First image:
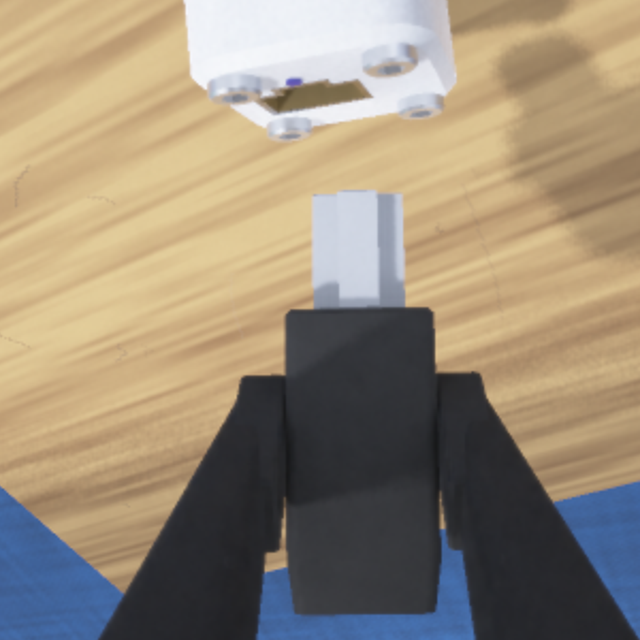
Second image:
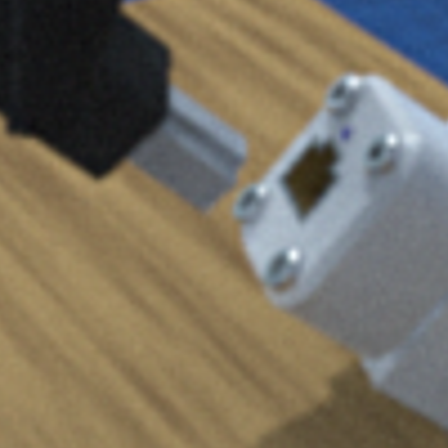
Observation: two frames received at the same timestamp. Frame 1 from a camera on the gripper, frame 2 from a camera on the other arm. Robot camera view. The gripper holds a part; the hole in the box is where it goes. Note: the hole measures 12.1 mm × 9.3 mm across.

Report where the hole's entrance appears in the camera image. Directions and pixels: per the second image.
(309, 179)
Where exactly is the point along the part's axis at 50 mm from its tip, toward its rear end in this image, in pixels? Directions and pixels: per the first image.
(364, 593)
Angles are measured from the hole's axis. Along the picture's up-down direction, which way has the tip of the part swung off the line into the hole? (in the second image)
Downward
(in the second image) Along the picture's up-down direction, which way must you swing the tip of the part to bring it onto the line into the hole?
Upward
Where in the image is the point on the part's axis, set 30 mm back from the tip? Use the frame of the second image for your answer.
(47, 51)
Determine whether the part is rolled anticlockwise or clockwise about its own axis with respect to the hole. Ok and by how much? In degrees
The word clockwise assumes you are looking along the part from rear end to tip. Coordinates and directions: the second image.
clockwise, 13°
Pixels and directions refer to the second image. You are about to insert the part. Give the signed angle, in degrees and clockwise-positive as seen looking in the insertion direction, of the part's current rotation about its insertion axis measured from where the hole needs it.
+13°
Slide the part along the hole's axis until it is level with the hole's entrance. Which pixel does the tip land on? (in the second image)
(290, 217)
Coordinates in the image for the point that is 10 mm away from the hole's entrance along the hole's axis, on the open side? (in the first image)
(321, 173)
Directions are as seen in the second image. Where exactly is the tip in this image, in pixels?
(221, 175)
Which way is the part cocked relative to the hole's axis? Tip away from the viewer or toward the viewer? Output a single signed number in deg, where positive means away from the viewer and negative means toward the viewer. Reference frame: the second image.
-4
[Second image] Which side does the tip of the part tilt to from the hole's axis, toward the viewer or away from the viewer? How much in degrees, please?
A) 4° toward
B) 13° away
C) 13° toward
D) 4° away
A
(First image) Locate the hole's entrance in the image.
(313, 98)
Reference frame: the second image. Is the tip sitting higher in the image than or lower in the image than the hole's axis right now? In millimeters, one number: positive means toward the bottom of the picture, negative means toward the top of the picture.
6.1
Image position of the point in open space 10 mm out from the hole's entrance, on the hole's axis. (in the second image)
(256, 145)
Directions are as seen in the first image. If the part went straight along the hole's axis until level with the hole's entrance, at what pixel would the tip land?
(346, 104)
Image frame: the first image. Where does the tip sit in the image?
(357, 197)
